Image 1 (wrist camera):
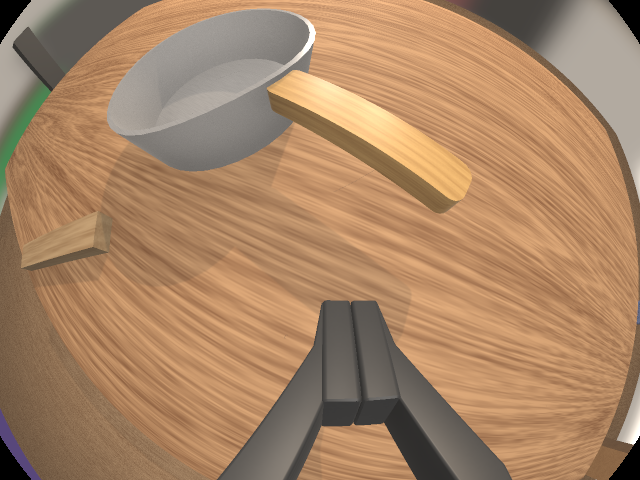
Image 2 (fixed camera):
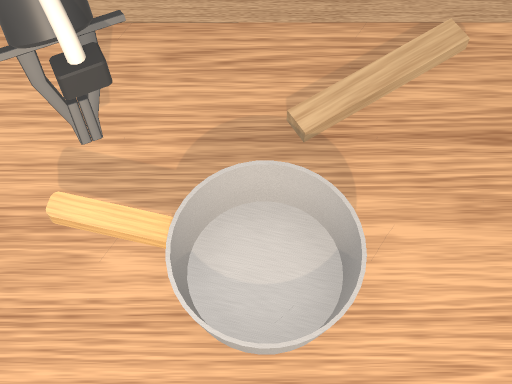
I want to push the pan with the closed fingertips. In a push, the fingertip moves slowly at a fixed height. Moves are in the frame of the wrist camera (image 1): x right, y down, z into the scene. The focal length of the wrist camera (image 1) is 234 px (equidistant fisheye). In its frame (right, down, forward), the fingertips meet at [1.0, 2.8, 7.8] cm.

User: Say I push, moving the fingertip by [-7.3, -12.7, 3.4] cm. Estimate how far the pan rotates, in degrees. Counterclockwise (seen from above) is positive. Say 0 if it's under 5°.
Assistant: 0

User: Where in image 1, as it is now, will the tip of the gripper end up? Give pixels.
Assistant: [218, 80]

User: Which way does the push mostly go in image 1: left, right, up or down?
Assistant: up

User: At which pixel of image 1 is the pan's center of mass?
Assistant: [219, 87]
